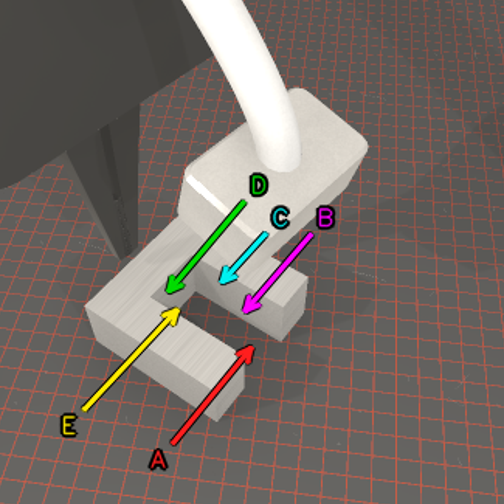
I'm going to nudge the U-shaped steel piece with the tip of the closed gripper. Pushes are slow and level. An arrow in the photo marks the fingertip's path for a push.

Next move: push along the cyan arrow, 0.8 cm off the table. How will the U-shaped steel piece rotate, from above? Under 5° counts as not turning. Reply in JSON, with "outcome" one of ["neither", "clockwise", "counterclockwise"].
{"outcome": "neither"}
